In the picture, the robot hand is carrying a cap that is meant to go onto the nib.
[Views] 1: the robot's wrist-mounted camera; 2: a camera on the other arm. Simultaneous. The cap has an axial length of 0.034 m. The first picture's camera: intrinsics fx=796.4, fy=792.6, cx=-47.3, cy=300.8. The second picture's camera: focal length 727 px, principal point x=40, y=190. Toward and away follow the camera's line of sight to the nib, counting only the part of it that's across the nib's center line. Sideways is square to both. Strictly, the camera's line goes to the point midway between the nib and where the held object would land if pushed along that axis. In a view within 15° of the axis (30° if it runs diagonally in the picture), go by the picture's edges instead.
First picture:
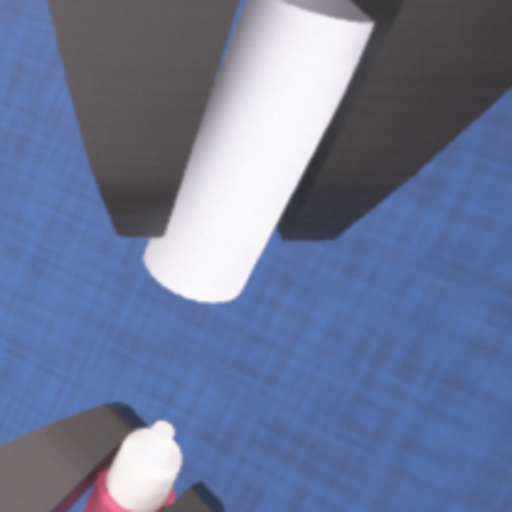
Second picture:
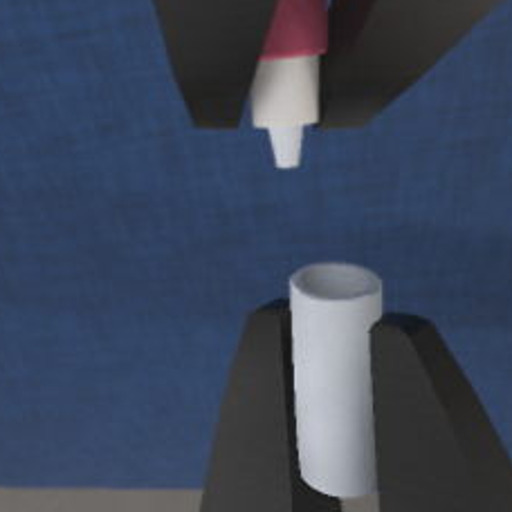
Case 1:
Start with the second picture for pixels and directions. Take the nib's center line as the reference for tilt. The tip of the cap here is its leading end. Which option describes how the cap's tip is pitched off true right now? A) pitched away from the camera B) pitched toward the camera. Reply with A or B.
B
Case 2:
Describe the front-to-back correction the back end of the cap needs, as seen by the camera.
Leaning toward the camera
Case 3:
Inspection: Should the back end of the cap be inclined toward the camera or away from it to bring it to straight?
The back end should be inclined 8° toward the camera.
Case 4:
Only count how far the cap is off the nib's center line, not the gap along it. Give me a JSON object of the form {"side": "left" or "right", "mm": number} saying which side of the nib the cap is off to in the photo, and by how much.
{"side": "right", "mm": 5.4}
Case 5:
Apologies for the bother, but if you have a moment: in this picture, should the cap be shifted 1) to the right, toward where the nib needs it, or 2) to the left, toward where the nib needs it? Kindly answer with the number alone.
2
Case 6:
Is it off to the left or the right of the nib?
right
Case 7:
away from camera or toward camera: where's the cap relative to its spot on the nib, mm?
away from camera, 9.1 mm
